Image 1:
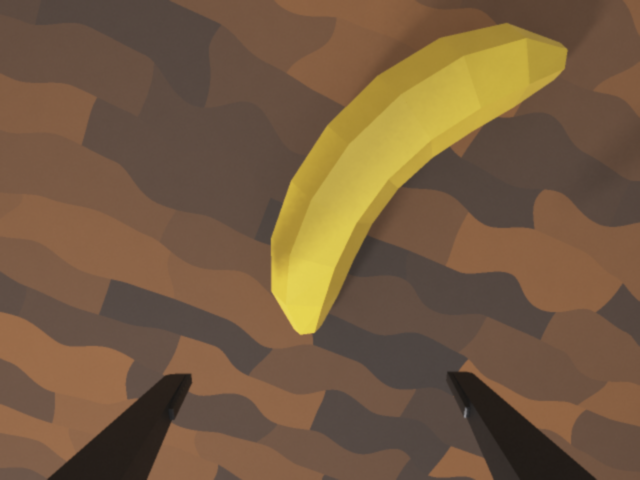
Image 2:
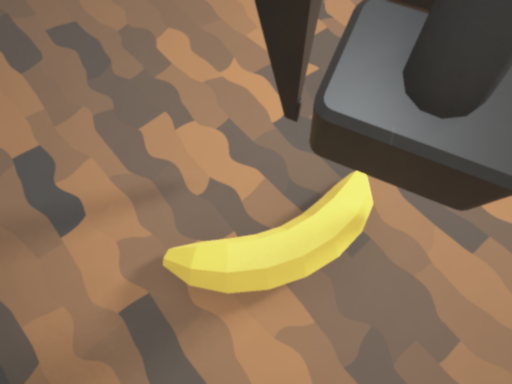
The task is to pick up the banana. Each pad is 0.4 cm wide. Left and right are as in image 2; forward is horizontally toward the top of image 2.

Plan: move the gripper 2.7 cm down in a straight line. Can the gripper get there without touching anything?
Yes
